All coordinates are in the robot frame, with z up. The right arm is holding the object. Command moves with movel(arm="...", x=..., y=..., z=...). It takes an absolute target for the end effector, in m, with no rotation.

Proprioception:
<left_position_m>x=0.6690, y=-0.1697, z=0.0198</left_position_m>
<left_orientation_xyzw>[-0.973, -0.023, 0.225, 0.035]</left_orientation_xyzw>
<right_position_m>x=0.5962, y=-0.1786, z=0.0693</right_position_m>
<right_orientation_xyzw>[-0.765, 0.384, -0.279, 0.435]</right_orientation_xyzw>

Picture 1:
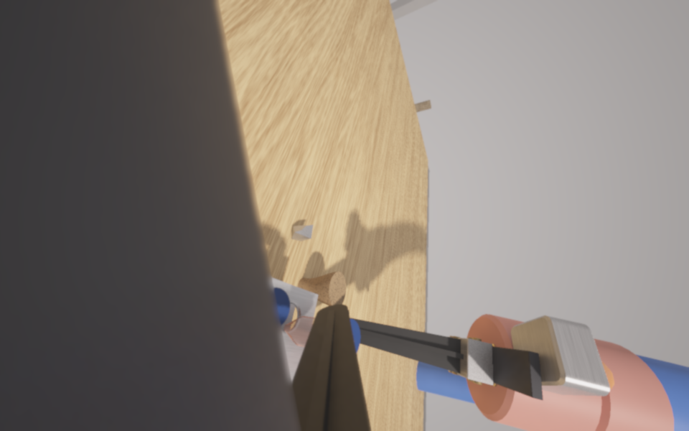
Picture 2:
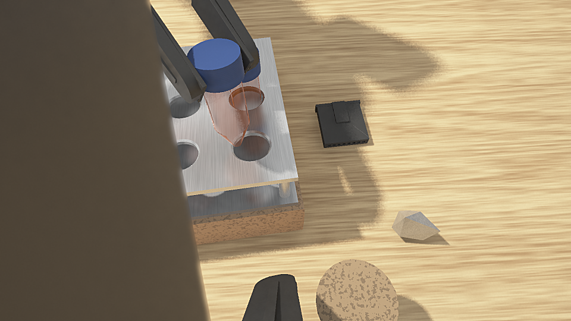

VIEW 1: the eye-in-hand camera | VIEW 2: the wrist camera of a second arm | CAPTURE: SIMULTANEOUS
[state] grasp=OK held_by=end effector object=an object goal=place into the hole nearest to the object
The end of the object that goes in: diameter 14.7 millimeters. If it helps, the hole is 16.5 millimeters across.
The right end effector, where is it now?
x=0.5962, y=-0.1786, z=0.0693

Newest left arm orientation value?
[-0.973, -0.023, 0.225, 0.035]

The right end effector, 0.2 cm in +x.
movel(arm="right", x=0.5982, y=-0.1786, z=0.0693)
